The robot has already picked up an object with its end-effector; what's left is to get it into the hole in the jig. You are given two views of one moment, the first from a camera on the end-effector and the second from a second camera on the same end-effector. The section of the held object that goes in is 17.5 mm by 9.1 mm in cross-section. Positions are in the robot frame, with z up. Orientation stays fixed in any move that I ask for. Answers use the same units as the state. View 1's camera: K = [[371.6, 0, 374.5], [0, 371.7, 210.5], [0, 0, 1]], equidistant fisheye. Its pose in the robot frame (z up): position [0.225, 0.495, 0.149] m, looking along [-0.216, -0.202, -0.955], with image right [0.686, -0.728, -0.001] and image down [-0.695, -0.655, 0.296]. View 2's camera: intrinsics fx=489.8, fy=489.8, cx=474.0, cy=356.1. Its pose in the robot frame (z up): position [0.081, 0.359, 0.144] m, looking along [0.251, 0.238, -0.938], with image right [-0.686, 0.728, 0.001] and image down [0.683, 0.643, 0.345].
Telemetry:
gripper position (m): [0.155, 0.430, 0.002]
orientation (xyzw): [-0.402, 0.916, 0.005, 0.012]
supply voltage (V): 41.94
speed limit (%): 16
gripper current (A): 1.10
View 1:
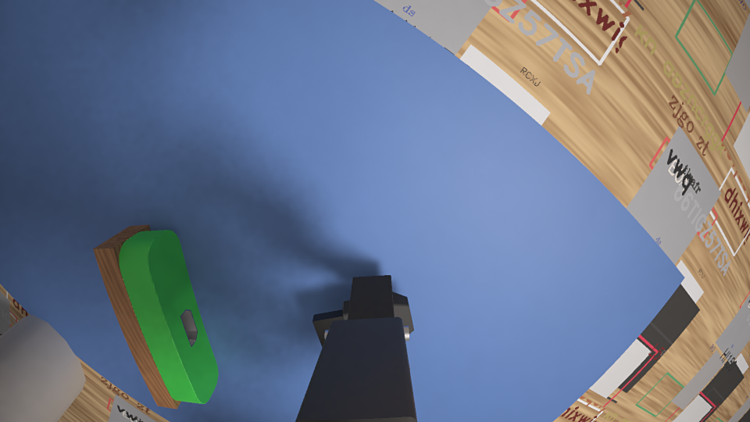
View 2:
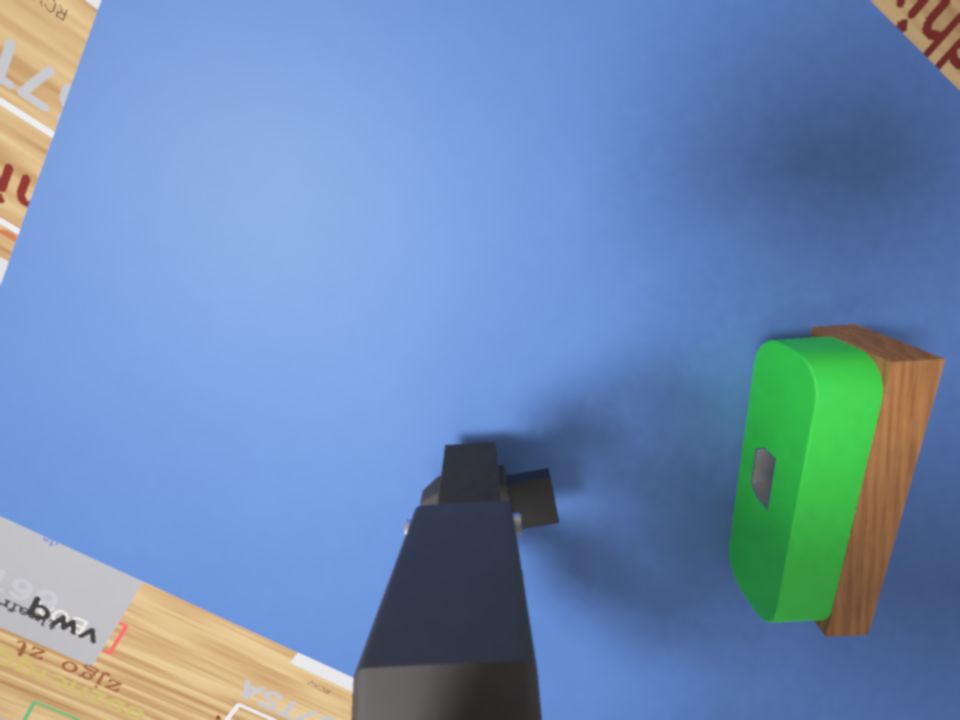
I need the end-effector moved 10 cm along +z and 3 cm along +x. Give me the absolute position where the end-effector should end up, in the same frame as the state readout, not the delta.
[0.185, 0.430, 0.102]

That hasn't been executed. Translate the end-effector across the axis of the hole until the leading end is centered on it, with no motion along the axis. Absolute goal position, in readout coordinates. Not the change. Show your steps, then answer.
Now at [0.155, 0.430, 0.002]
Move by [0.000, 0.000, -0.003]
x: 0.155 + 0.000 = 0.155
y: 0.430 + 0.000 = 0.430
z: 0.002 - 0.003 = -0.001
So: [0.155, 0.430, -0.001]
